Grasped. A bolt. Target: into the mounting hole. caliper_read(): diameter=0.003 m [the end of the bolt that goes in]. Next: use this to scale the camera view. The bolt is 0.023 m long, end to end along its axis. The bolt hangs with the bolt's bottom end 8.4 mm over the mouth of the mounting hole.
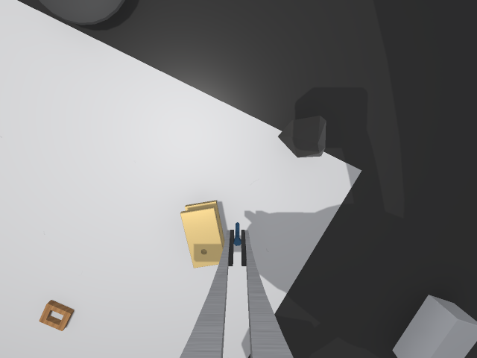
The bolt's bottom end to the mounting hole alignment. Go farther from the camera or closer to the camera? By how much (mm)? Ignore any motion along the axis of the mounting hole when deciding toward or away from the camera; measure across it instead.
Farther, 32.0 mm
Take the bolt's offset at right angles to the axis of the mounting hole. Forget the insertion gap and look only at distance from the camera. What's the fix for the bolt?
Move it away from the camera.
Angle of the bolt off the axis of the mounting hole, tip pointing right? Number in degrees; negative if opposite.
-0.7
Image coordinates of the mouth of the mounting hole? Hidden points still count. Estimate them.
[203, 252]
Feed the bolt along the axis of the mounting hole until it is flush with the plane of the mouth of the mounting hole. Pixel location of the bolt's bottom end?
[237, 219]
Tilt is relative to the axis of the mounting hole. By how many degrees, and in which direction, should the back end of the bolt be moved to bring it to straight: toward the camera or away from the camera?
4.7°, toward the camera
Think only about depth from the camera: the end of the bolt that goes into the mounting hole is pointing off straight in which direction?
Toward the camera
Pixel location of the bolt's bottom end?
[237, 224]
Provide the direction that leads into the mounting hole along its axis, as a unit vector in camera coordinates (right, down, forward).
[0.00, -0.22, 0.98]
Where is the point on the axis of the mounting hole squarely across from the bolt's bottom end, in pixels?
[202, 258]
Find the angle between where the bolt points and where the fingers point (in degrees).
0.0°
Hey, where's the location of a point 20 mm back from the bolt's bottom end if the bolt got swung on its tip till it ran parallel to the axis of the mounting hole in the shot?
[237, 237]
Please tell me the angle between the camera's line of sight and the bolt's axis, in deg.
29.5°
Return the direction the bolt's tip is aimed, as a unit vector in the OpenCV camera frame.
[0.00, -0.30, 0.95]
